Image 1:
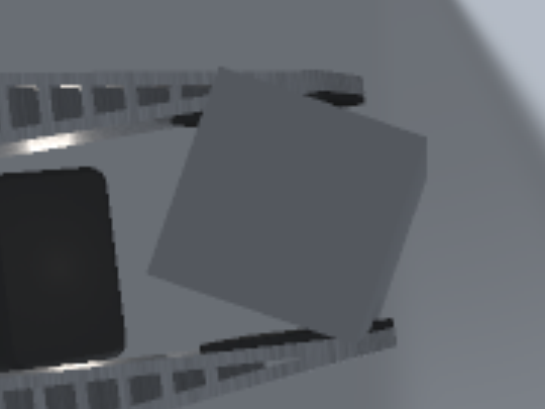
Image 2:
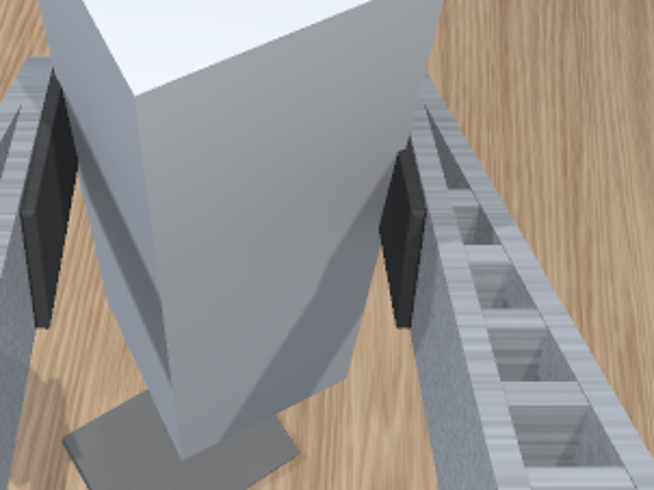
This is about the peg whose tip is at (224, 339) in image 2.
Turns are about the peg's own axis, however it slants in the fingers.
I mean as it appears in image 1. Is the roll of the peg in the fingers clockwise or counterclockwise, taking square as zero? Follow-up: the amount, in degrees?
clockwise, 26.3°
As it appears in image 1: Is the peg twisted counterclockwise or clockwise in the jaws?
clockwise
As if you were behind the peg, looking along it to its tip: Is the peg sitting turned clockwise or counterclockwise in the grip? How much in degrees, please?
counterclockwise, 26.3°
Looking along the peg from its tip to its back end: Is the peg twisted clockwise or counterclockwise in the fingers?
clockwise
